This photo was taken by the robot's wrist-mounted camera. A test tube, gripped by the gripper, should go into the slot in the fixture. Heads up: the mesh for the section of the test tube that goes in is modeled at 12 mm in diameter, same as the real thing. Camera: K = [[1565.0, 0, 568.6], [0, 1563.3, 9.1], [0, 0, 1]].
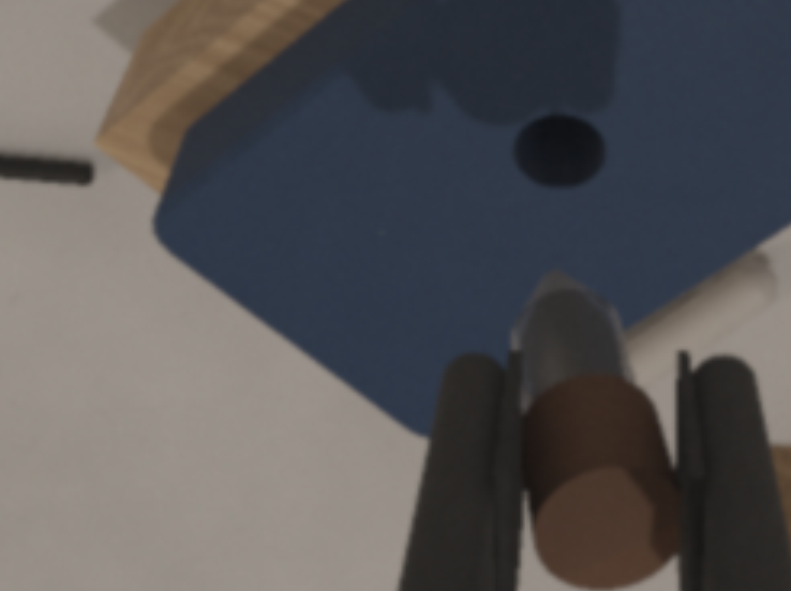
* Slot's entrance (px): (559, 151)
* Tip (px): (554, 281)
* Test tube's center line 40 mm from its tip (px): (608, 519)
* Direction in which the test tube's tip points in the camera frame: [-0.13, -0.39, 0.91]
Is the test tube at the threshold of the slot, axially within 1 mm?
No
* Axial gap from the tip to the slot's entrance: 31.1 mm
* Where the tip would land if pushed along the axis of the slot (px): (560, 120)
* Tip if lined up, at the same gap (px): (553, 314)
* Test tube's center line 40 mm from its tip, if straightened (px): (543, 572)
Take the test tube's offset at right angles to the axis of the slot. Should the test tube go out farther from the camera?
Yes
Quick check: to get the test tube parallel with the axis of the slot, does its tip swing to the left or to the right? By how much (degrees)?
Right, 8.3 degrees
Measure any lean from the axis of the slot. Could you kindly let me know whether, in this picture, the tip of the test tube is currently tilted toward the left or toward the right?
The tip is tilted toward the left.
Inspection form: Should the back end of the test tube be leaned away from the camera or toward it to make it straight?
The back end should be leaned 9.5° away from the camera.
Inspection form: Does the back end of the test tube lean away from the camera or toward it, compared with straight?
The back end leans 9.5° toward the camera.
